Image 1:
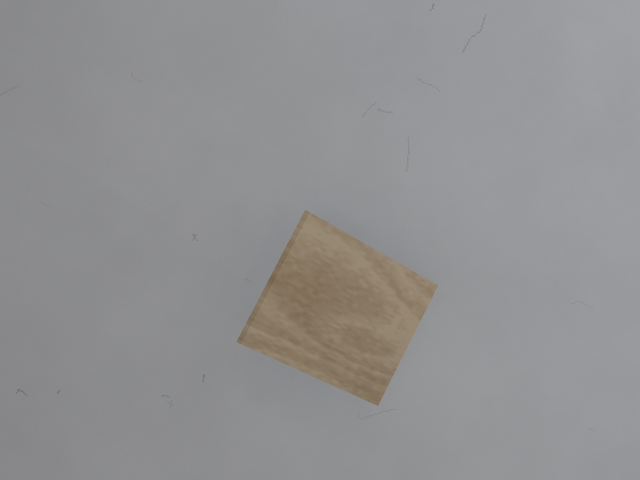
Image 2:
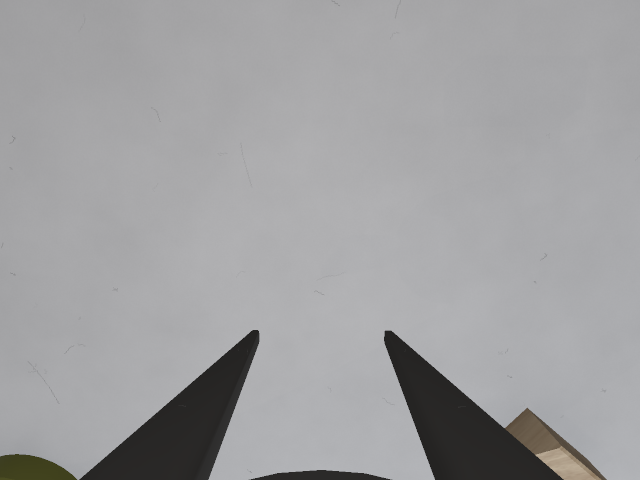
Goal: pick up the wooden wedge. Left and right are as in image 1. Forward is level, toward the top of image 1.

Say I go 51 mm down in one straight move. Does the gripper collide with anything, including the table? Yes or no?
No
